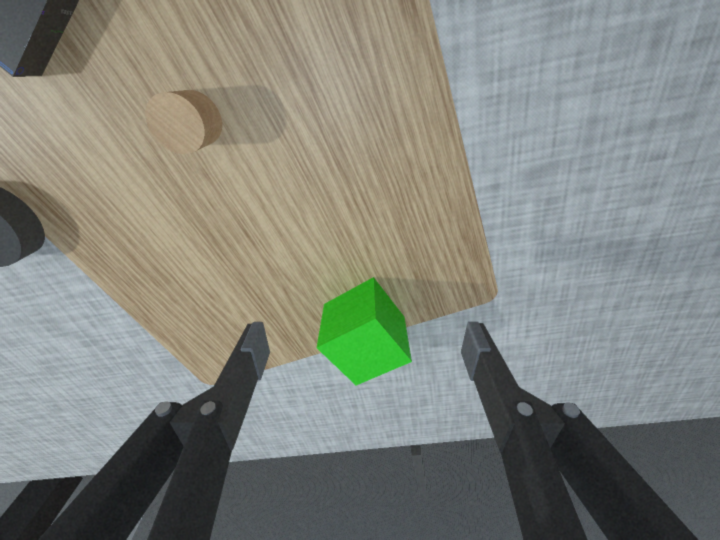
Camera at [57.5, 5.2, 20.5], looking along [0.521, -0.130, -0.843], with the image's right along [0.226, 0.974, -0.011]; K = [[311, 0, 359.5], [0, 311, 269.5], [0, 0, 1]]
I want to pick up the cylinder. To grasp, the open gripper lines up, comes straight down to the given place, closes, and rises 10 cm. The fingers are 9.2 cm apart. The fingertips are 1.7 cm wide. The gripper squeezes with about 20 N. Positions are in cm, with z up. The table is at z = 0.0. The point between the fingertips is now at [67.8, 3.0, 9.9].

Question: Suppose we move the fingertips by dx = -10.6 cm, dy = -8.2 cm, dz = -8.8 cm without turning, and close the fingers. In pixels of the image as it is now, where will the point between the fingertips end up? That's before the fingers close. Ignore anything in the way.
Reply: [181, 114]

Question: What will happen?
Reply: It's held firmly, and lifts cleanly.
